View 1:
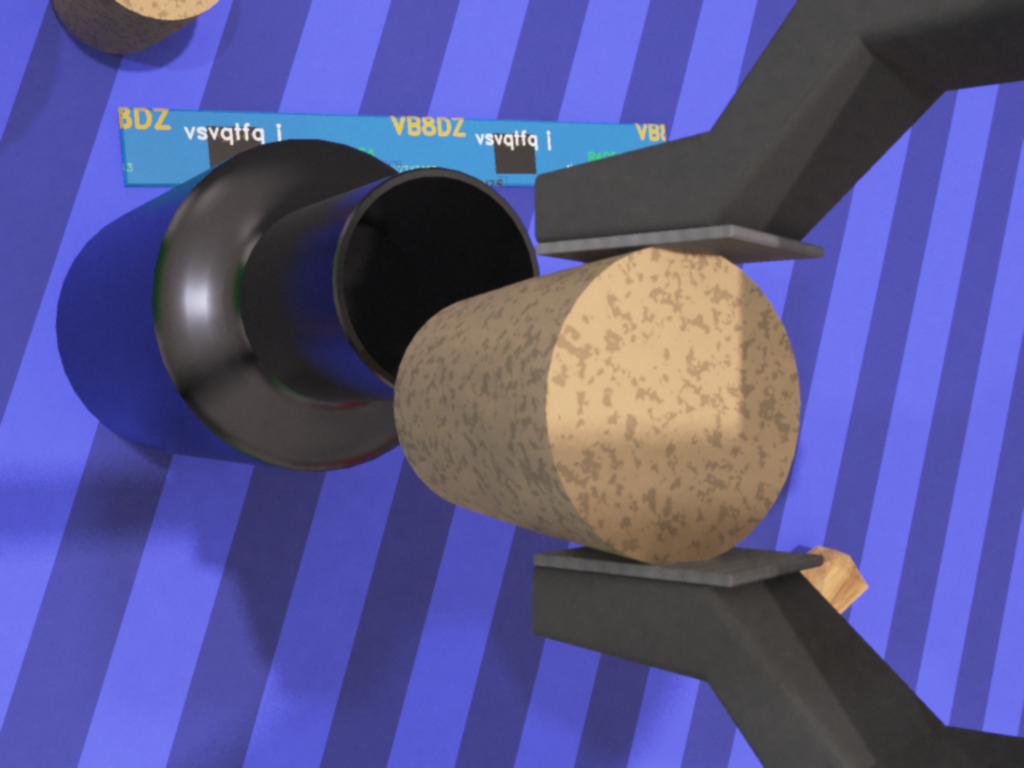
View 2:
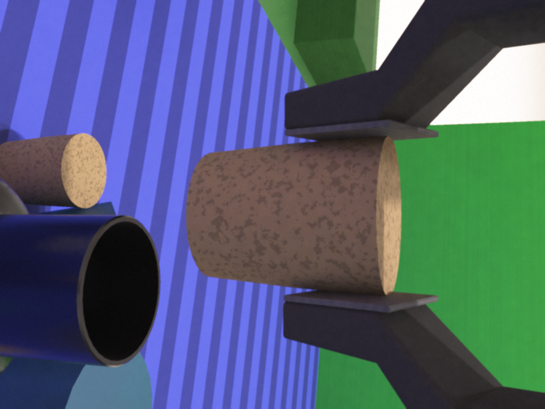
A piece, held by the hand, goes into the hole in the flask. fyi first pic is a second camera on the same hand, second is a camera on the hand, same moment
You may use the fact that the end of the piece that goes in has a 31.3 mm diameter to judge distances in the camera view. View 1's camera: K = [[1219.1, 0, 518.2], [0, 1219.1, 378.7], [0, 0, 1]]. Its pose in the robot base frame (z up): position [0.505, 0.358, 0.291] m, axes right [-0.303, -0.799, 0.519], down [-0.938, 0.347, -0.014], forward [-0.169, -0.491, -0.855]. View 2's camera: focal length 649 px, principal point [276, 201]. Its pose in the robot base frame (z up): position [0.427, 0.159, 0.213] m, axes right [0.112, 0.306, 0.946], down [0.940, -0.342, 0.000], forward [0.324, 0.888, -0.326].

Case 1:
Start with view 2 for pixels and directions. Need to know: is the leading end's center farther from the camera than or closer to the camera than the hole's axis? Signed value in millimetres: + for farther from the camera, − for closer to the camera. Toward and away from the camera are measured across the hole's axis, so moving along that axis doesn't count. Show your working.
View 2: leading end at [213, 214], hole at [124, 290]
View 1: leading end at [491, 403], hole at [443, 284]
Let g be the gap along the axis, d the offset away from view 2's camera, and s the offset downward in view 2
s ≈ -17.8 mm
In view 2 it looks 18.3 mm out along the axis: 0.85 g + 0.53 d + 0.04 s = 18.3
In view 1 it looks 3.5 mm out along the axis: 0.47 g - 0.85 d + 0.24 s = 3.5
Solving: g = 20.9 mm, d = 2.4 mm
So: 2.4
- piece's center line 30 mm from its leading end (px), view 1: [626, 404]
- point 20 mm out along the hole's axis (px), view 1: [513, 272]
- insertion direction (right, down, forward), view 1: [-0.52, 0.01, 0.85]
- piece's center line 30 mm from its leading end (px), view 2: [343, 215]
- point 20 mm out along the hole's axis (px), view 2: [203, 294]
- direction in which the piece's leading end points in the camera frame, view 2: [-0.95, 0.00, 0.32]
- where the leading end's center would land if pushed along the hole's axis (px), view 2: [133, 214]
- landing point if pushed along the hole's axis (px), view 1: [419, 403]
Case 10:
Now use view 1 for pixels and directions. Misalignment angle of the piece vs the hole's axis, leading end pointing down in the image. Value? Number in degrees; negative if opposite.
0
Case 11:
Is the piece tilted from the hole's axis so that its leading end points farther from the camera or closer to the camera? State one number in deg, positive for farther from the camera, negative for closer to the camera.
0
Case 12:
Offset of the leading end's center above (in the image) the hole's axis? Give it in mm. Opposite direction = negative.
-17.1
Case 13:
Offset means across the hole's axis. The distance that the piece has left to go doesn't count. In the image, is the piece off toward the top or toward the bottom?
Bottom
